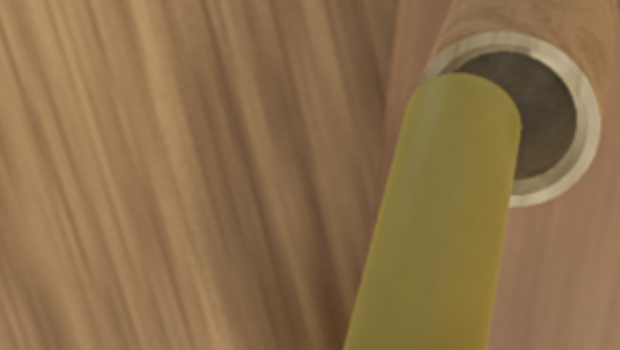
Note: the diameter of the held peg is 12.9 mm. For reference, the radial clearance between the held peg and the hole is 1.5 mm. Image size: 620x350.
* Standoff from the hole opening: 1.1 mm
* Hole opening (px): [506, 121]
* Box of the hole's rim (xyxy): [436, 55, 576, 185]
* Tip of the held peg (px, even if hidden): [464, 117]
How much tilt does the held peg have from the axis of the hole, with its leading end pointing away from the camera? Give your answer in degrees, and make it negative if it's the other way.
-9
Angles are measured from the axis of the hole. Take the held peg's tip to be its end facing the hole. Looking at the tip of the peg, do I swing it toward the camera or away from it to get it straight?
Away
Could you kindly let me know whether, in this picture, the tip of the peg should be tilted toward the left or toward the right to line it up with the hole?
The tip should be tilted toward the right.
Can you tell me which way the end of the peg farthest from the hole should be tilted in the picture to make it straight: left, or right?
Left
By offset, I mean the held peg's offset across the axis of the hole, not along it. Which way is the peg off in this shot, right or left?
It's off to the left.
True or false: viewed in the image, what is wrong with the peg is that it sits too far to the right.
False
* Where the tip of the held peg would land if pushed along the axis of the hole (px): [465, 114]
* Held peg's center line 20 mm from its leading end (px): [442, 221]
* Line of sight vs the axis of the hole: 23 degrees
